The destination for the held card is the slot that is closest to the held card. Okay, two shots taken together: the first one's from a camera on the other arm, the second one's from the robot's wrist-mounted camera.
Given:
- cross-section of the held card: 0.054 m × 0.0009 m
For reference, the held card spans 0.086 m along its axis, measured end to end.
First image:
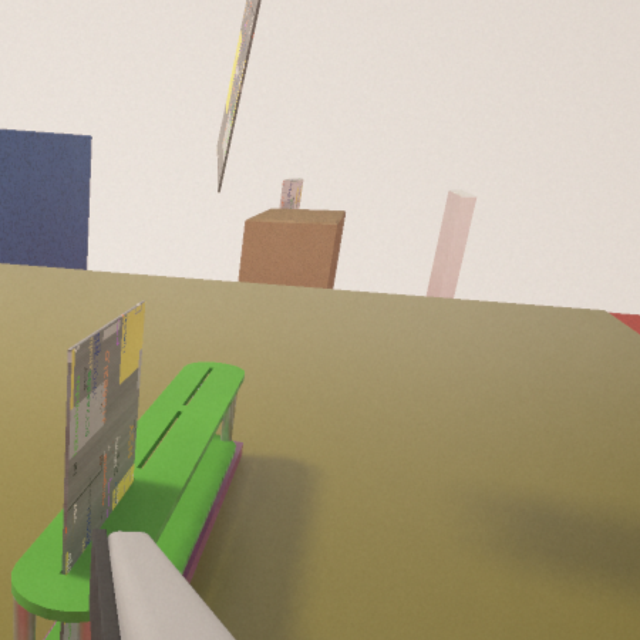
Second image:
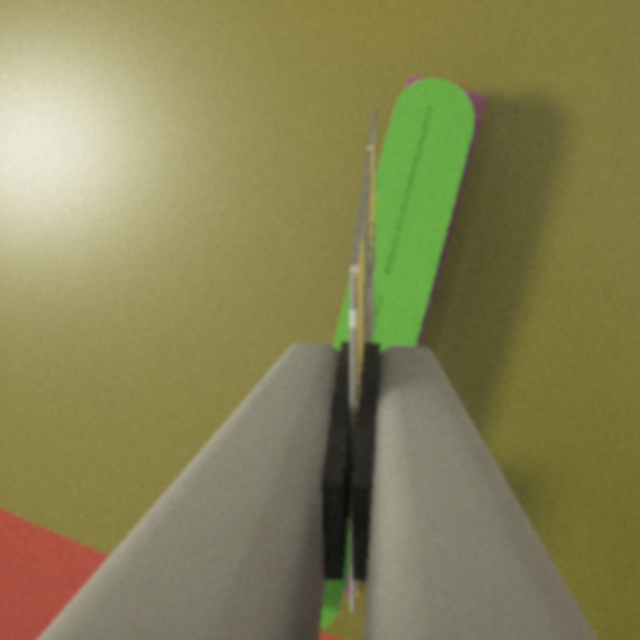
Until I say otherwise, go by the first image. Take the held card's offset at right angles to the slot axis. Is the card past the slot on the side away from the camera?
No
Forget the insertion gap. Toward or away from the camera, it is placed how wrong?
Too much toward the camera
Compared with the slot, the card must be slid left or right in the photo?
Right
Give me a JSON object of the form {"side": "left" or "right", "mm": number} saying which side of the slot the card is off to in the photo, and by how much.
{"side": "left", "mm": 1}
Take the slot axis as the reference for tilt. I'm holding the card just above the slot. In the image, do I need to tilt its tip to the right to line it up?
Yes
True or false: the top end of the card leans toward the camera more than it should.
True
